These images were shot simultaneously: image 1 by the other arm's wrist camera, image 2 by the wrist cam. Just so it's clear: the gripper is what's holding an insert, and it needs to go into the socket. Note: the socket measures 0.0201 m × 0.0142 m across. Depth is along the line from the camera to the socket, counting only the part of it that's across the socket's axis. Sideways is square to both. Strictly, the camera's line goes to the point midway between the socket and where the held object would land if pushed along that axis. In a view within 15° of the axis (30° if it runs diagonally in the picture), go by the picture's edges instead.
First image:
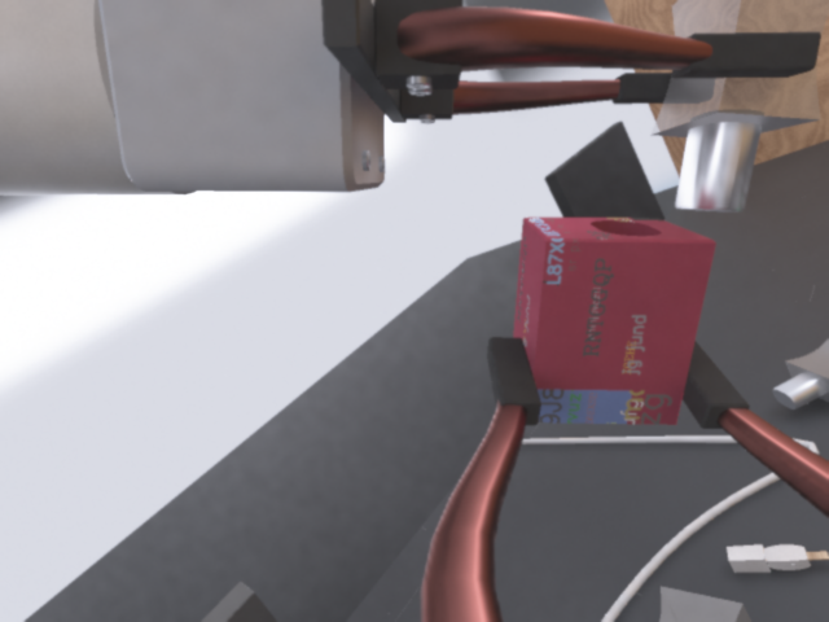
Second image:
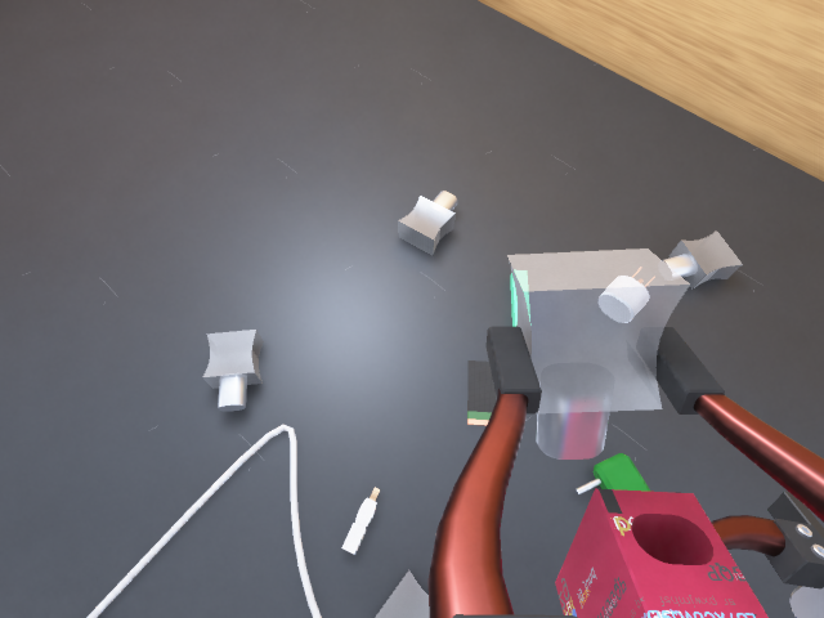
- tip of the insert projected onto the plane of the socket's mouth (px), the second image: (568, 447)
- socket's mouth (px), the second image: (671, 538)
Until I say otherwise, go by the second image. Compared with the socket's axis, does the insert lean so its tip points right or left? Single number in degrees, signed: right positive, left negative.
9
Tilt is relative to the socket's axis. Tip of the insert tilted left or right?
Right
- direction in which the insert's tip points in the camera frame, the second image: [0.05, 0.89, 0.46]
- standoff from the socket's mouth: 2 mm
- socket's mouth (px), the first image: (624, 227)
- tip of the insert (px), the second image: (569, 443)
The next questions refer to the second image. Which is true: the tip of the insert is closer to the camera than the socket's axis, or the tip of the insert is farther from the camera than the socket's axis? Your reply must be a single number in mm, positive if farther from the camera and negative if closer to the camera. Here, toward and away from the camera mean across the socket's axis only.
12
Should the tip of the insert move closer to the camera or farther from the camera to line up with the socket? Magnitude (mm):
closer, 12 mm
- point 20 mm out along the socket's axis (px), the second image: (703, 485)
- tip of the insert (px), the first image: (707, 210)
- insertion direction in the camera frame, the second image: [-0.09, 0.85, 0.51]
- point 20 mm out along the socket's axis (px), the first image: (637, 141)
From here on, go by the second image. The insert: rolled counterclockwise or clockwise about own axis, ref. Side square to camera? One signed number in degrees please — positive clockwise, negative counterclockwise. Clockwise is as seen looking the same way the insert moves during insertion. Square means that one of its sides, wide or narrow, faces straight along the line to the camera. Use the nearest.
-20
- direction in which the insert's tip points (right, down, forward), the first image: [-0.08, 0.97, 0.21]
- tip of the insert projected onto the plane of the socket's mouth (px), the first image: (706, 215)
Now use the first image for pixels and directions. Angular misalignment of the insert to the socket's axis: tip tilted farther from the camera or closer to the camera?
closer
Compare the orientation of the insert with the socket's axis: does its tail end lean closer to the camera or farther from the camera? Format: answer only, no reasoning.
farther
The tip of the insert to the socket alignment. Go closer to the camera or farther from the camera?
closer
